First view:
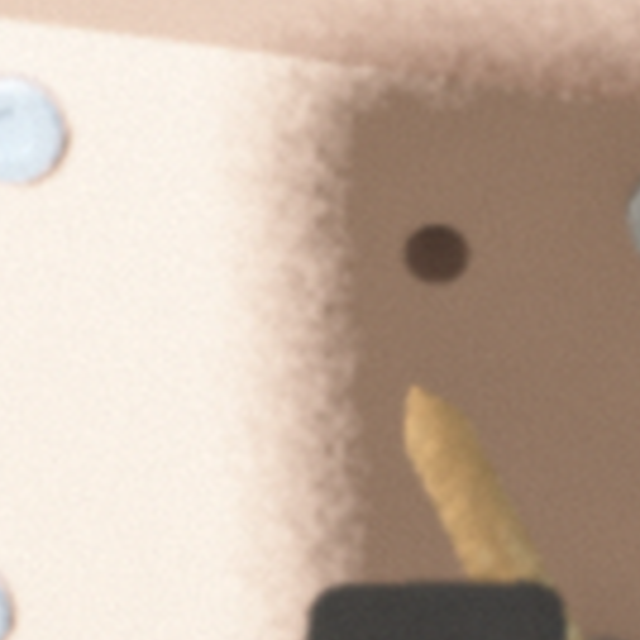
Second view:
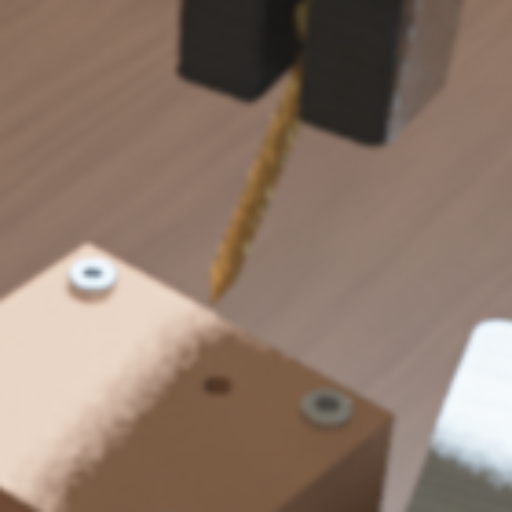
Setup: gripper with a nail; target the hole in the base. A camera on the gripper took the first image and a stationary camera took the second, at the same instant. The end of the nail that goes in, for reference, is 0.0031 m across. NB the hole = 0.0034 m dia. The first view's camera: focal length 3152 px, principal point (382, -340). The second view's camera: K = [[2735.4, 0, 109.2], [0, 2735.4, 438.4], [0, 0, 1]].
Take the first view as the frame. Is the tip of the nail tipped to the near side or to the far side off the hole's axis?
far side

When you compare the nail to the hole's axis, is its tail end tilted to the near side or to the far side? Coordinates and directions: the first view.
near side

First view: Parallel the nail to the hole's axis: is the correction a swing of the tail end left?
yes

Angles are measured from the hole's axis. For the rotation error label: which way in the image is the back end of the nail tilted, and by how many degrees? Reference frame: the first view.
Right, 14°

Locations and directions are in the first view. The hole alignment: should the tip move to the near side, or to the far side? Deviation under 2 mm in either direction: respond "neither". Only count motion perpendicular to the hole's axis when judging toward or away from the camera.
neither

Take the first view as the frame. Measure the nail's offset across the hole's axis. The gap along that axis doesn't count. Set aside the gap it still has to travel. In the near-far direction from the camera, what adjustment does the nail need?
Move it nearer the camera.

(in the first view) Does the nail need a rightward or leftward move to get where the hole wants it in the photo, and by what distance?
Rightward, 0.9 mm

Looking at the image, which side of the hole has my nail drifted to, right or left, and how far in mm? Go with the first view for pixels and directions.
Left, 0.9 mm

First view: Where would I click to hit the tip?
(415, 390)

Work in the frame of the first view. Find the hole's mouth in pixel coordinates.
(436, 254)

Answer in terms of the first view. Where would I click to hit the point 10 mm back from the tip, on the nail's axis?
(465, 490)

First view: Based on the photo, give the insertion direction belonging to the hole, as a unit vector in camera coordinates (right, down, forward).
[0.03, -0.27, 0.96]

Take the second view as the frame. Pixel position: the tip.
(212, 303)

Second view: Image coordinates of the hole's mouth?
(218, 385)

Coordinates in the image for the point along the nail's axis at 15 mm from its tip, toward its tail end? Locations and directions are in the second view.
(253, 204)

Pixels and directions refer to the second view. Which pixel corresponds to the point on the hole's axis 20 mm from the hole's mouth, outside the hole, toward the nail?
(229, 242)

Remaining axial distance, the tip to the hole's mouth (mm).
12.0 mm

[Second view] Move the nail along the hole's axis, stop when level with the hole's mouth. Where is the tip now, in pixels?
(205, 387)

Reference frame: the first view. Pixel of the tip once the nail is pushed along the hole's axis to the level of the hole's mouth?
(418, 274)

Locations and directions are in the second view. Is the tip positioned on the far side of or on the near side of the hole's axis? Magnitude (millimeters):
0.5 mm to the near side

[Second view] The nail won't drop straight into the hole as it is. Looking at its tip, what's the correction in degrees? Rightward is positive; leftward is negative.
+13°

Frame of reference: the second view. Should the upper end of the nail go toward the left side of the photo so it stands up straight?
Yes
